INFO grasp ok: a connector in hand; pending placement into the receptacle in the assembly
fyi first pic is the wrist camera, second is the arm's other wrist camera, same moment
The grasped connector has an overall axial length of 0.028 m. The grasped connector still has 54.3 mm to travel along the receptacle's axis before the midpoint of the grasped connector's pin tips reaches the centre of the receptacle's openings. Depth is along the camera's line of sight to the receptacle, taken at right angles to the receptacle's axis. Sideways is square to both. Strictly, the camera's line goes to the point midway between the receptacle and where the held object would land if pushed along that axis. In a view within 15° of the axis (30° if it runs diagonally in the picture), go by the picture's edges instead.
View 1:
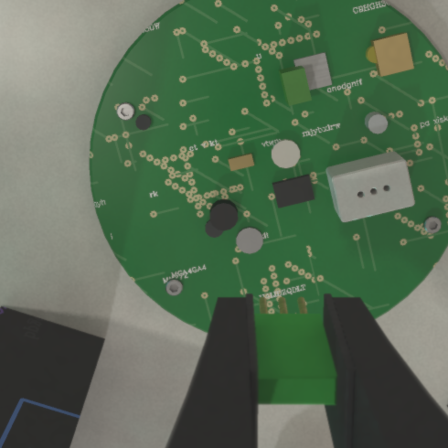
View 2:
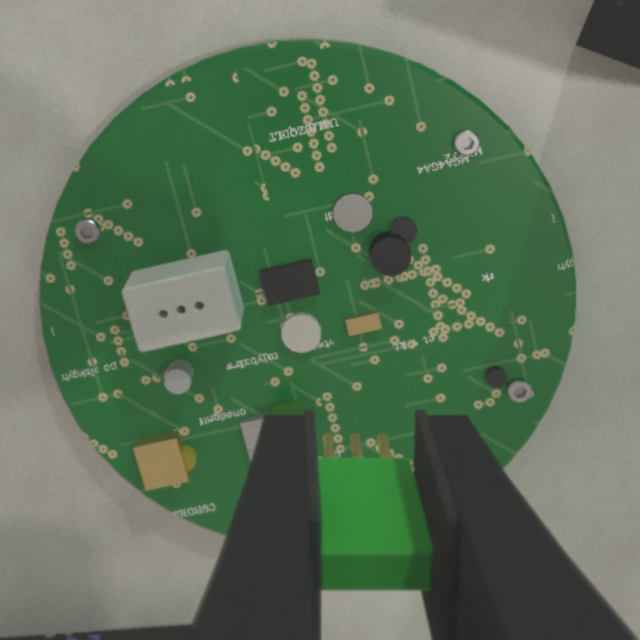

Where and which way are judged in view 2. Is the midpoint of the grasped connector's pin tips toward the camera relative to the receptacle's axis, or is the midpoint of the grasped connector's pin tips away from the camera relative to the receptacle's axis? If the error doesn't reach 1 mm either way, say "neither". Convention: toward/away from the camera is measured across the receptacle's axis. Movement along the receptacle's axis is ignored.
toward

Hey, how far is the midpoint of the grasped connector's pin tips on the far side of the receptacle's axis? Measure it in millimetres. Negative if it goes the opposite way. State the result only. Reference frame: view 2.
-8

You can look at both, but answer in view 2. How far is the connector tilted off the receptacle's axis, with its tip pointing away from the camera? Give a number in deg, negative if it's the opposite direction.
1

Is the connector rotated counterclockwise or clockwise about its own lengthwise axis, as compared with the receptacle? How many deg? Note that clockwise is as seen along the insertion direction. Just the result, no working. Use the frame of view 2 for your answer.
14° clockwise

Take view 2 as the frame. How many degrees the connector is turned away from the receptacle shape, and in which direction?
14° clockwise

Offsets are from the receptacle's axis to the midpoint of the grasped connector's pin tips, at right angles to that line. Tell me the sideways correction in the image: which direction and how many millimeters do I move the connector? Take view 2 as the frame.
Left, 29 mm

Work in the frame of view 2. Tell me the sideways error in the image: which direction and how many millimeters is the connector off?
Right, 29 mm
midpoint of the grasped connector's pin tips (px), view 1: [281, 300]
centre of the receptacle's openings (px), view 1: [373, 191]
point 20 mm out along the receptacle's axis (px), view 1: [393, 215]
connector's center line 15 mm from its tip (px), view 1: [288, 343]
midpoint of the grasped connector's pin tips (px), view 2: [355, 438]
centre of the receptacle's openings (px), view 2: [181, 310]
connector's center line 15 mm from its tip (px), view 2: [365, 502]
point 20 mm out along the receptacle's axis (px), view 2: [166, 355]
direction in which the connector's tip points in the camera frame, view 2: [0.00, -0.18, 0.98]
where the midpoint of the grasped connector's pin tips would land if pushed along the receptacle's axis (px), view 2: [339, 288]
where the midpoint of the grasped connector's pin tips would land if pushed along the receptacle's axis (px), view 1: [262, 208]

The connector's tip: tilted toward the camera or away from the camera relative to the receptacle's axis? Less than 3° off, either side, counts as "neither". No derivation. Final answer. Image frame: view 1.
neither

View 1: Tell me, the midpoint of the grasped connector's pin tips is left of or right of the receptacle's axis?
left

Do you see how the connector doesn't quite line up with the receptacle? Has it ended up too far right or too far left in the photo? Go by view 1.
It's ended up too far left.
